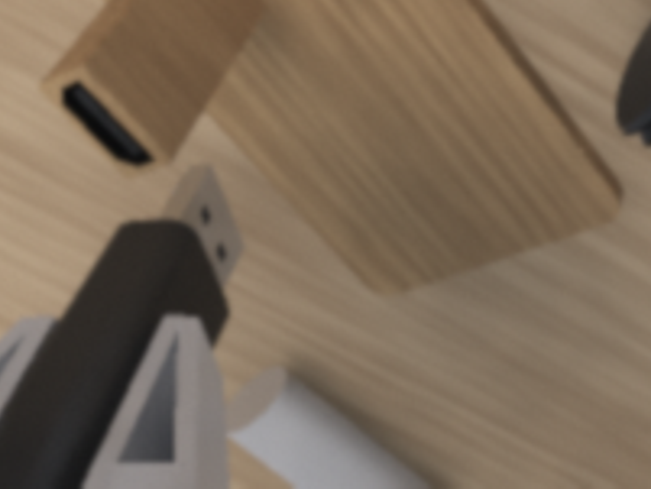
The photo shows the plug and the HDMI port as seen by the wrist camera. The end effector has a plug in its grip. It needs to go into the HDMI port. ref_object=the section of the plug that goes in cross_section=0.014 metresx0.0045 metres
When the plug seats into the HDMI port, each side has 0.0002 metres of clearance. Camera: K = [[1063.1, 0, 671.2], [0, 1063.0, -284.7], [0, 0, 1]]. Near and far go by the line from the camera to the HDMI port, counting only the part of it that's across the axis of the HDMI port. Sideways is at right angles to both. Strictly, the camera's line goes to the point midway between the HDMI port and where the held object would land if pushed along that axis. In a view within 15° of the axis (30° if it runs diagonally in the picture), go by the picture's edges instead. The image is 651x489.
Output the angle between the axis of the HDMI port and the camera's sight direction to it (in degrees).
54 degrees

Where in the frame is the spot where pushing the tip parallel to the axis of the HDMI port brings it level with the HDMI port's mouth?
(219,190)

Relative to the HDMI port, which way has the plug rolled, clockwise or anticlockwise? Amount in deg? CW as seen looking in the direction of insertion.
clockwise, 21 degrees

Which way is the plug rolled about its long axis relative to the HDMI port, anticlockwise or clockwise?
clockwise

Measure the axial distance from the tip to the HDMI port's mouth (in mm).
2.1 mm

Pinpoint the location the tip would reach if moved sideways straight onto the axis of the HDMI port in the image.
(94,140)

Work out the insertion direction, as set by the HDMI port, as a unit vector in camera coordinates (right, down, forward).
[0.07, -0.42, 0.91]

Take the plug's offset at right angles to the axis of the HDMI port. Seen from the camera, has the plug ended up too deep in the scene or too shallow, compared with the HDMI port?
Too deep

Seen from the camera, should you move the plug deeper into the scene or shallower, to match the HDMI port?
Shallower

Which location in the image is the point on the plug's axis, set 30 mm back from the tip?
(70,462)

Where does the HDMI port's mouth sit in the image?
(104,127)

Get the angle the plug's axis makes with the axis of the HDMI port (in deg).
0 degrees
